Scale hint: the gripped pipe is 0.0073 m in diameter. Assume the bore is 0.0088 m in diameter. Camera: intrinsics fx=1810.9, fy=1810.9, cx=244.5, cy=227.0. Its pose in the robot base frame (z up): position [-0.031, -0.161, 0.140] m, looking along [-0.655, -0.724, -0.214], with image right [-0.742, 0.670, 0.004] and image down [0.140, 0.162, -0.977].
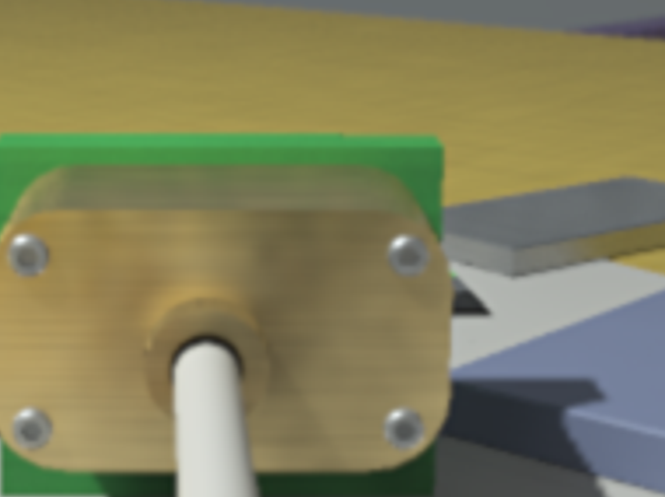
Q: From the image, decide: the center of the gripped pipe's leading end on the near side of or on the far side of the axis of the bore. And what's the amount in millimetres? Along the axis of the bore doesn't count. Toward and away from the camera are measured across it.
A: near side, 1.0 mm
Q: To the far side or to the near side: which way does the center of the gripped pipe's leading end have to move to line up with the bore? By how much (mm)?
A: far side, 1.0 mm
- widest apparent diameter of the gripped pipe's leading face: 64 px
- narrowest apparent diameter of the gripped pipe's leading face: 61 px
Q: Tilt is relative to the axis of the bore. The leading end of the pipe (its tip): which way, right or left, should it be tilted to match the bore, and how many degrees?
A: Right, 2°
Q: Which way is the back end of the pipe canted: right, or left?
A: It's canted right.
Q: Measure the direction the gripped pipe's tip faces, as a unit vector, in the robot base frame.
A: [-0.63, -0.77, -0.01]
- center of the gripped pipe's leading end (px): (206, 376)
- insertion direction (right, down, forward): [-0.02, -0.21, 0.98]
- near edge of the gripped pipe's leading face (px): (207, 345)
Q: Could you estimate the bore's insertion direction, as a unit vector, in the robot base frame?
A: [-0.66, -0.75, 0.00]
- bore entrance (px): (206, 370)
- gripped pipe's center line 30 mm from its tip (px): (215, 463)
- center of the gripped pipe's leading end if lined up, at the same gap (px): (206, 384)
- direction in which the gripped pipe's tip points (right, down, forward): [-0.05, -0.20, 0.98]
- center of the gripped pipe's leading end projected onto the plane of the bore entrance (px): (206, 362)
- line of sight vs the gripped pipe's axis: 17°
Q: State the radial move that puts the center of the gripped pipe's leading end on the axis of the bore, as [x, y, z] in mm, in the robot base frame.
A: [0.0, 0.0, -1.0]
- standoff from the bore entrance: 5.5 mm
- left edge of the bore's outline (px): (169, 369)
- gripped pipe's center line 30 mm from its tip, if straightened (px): (204, 466)
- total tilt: 2°
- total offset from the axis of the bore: 1.0 mm
